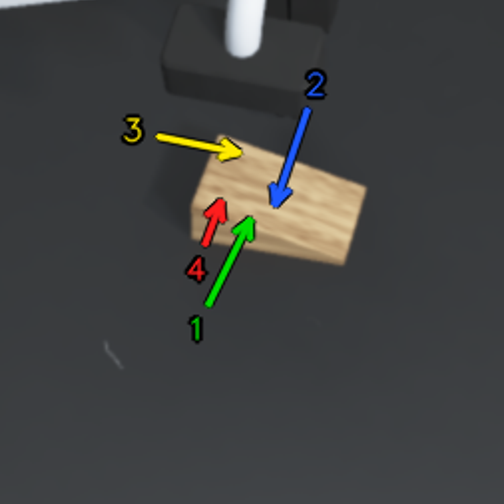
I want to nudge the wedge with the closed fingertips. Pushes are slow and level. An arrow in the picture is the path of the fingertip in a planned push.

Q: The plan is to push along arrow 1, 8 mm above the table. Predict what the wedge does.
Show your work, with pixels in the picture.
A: The push goes from (208, 304) to (250, 220).
In the picture, it goes mostly up.
The center of mass is at (261, 200).
The push's line passes through the center of mass.
Pushing up, through the center of mass, slides it with almost no turn.
Answer: It slides along with almost no turn.
